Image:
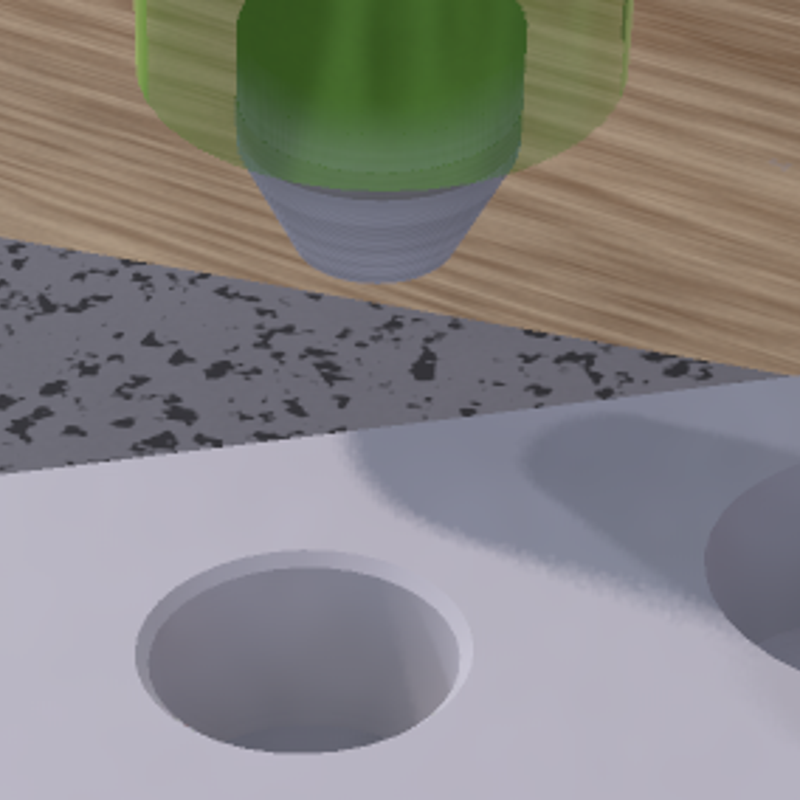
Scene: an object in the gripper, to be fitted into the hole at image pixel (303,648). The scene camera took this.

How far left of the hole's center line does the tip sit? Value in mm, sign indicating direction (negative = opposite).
-6

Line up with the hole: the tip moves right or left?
Left

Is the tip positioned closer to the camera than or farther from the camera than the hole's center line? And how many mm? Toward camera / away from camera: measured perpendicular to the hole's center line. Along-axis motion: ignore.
38 mm farther

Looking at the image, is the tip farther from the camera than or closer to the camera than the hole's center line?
Farther

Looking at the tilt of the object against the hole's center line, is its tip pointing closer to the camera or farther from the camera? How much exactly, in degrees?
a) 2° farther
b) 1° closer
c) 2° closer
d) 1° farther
a

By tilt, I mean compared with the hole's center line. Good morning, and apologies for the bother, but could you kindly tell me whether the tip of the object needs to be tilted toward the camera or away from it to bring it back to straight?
Toward

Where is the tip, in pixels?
x=375, y=238

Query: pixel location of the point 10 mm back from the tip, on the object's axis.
x=378, y=129

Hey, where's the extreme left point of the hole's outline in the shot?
x=147, y=650

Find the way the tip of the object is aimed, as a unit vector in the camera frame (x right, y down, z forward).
[0.04, 0.76, 0.65]

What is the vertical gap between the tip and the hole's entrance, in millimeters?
12

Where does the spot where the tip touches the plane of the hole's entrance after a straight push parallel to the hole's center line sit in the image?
x=375, y=362

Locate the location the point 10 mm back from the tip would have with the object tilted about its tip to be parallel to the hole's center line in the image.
x=374, y=126

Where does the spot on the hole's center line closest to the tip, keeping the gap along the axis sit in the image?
x=300, y=518

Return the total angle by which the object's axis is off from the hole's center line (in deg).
3
